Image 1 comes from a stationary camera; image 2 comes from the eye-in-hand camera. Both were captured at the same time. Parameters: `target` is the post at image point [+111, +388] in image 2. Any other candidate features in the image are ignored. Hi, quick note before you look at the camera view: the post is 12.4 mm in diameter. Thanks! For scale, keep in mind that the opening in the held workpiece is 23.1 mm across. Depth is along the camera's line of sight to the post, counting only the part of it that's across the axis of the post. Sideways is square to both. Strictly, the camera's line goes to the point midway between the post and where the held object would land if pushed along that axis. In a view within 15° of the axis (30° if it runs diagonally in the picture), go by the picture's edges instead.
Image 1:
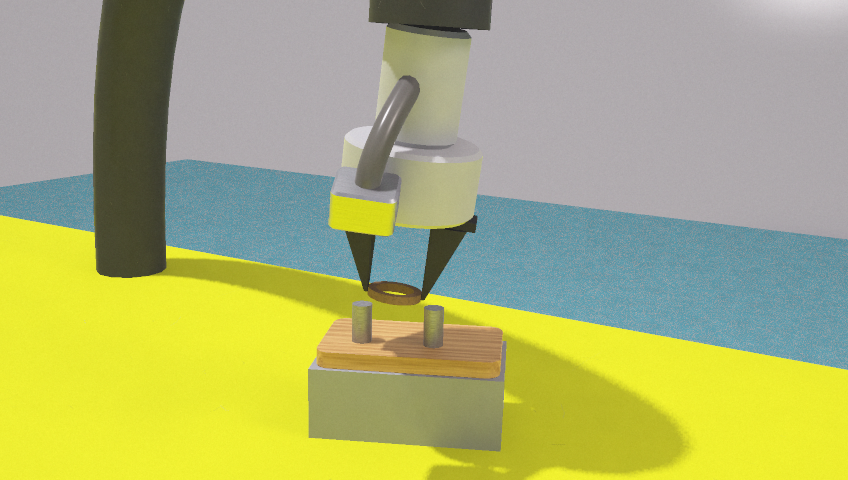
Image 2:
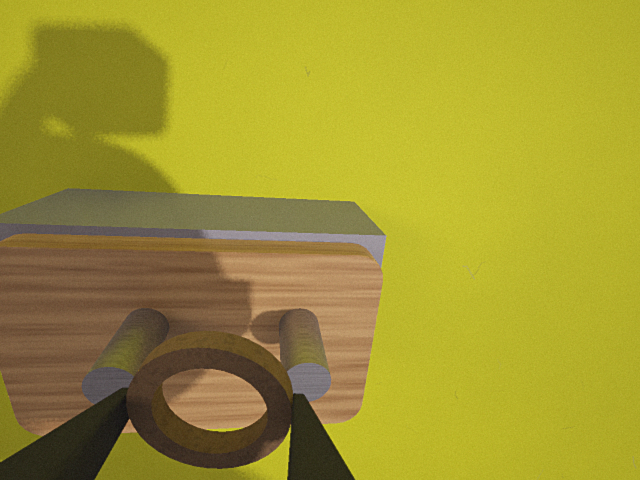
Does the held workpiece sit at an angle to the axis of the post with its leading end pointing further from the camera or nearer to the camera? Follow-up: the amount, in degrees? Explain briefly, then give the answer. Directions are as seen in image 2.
Leading end at [216, 393]
10 mm back along its center line: [202, 435]
If it were straight, that would be at [208, 434]
The difference has a component of 2.5 px further from the camera
At about 4.12 px/mm, that's 2.5 / 4.12 = 0.6 mm
Its back end leans asin(0.6 / 10) = 3° that way, so its leading end points nearer to the camera
Answer: 3° nearer
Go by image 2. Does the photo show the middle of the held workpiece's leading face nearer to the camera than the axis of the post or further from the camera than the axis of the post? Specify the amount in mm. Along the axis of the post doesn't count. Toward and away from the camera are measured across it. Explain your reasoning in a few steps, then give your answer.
Image 2: leading end at [216, 393], post at [111, 388]
Image 1: leading end at [394, 297], post at [434, 307]
Let g be the gap along the axis, d the offset away from image 2's camera, and s the offset to the right in image 2
s ≈ 21.4 mm
In image 2 it looks -5.6 mm out along the axis: 0.74 g + 0.66 d - 0.1 s = -5.6
In image 1 it looks 5.7 mm out along the axis: 0.95 g + 0.27 d + 0.13 s = 5.7
Solving: g = 6.7 mm, d = -12.7 mm
Answer: 12.7 mm nearer
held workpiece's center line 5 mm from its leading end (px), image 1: [395, 289]
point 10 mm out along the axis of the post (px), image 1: [434, 292]
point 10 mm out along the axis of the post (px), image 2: [89, 427]
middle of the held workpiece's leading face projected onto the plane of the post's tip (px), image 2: [220, 371]
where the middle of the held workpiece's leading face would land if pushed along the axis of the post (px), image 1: [393, 307]
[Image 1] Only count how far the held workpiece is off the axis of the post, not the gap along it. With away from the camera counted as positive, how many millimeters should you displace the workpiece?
1.5 mm
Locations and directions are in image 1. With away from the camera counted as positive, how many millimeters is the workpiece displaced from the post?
-1.5 mm
